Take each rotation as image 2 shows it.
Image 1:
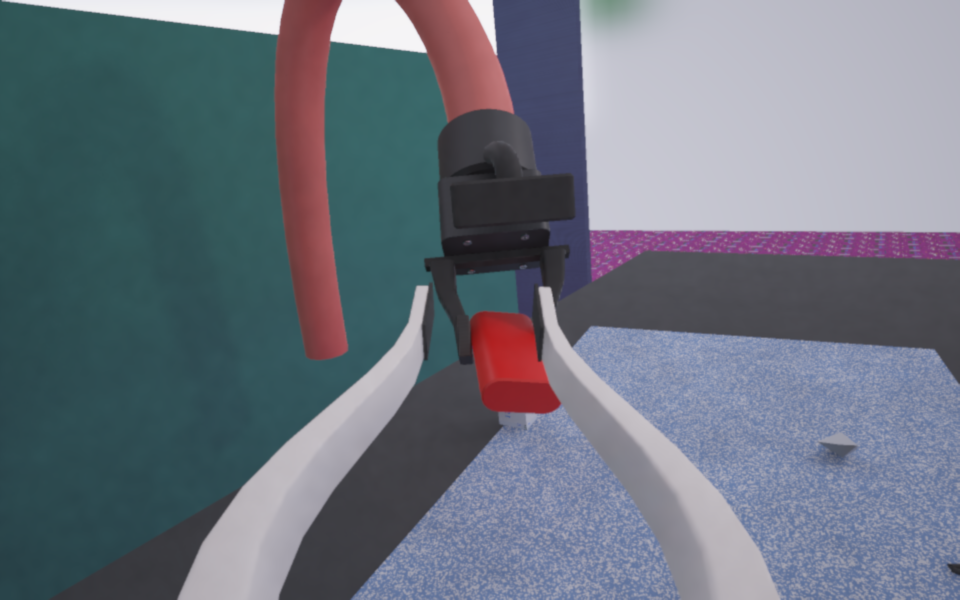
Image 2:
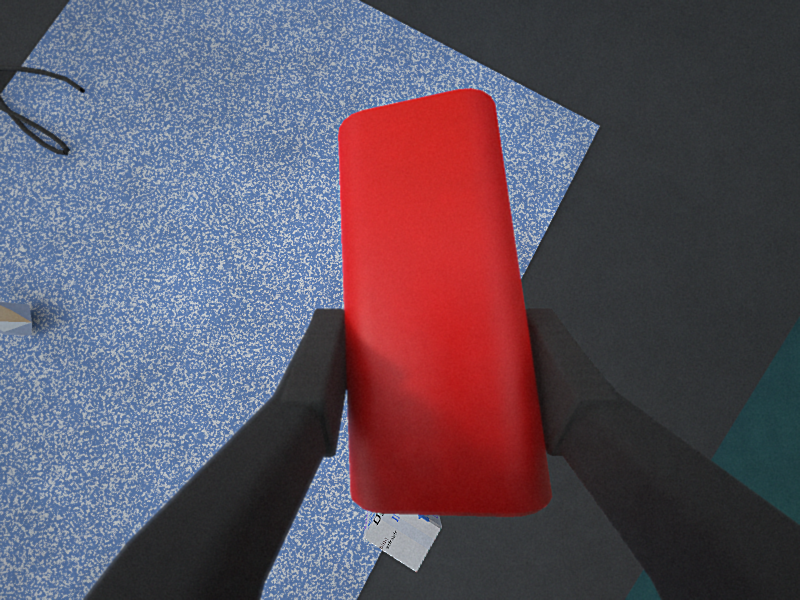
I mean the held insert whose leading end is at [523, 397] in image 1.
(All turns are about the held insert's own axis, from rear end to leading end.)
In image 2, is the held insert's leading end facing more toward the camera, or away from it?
Away
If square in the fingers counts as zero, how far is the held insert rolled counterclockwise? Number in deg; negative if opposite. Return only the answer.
11.8
